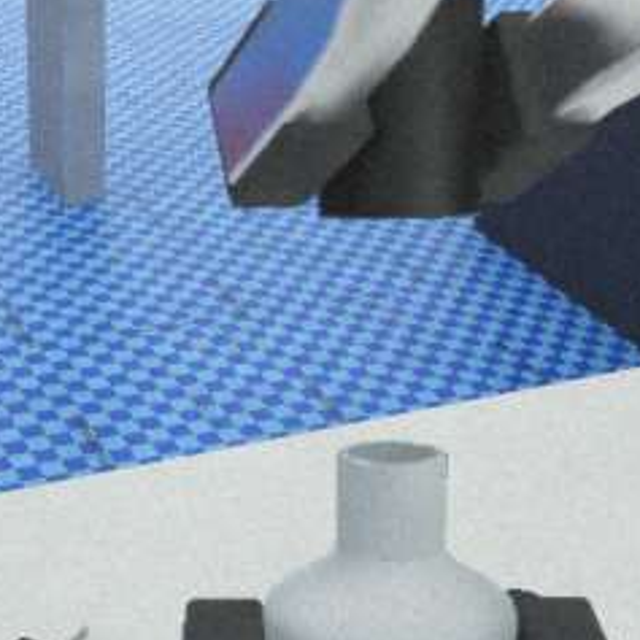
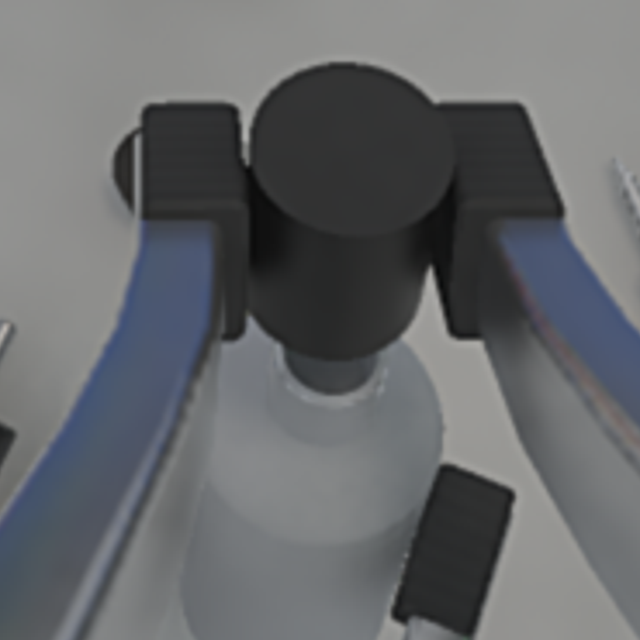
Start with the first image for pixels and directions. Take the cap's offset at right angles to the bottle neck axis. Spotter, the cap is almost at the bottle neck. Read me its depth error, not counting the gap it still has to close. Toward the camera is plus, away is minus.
+5 mm

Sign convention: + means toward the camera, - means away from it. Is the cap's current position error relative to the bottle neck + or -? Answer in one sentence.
The error is +.
